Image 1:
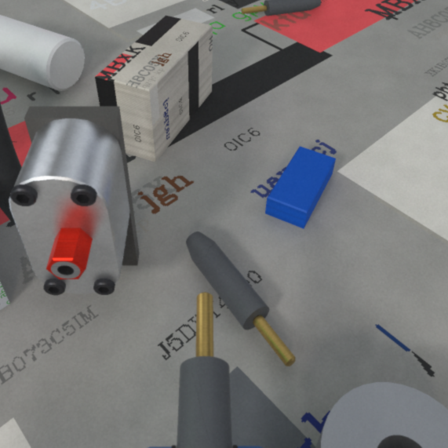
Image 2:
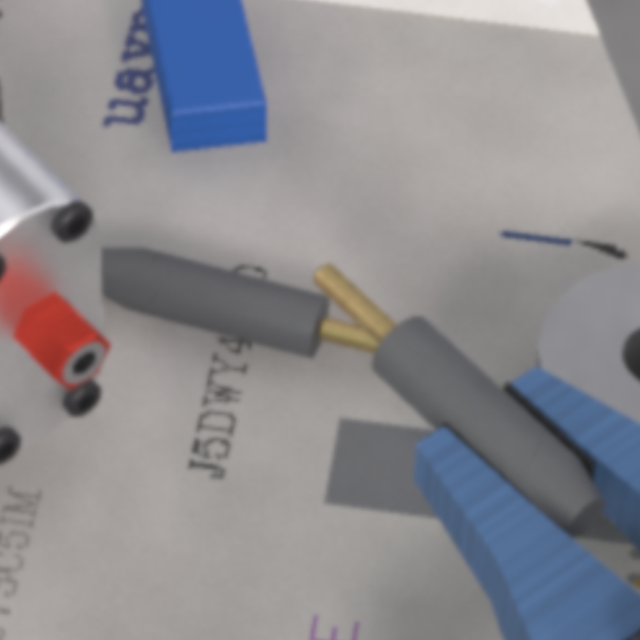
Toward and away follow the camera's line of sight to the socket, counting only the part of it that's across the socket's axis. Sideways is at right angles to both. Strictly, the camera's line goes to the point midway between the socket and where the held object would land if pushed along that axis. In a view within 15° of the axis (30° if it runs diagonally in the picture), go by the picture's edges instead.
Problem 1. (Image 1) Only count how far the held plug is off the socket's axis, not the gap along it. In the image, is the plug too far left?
No

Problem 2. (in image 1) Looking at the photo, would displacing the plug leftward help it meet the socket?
Yes

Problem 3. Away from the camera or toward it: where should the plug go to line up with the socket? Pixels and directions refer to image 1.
Away from it
